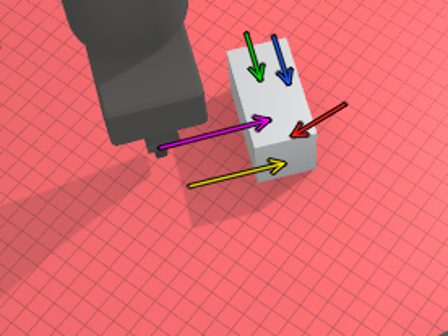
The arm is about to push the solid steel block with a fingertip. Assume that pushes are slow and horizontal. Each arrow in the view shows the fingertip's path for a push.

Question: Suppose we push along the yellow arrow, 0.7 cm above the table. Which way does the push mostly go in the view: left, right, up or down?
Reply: right

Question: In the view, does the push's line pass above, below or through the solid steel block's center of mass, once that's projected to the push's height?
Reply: Below it

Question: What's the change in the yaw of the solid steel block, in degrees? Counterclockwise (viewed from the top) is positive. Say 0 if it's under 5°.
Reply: 29
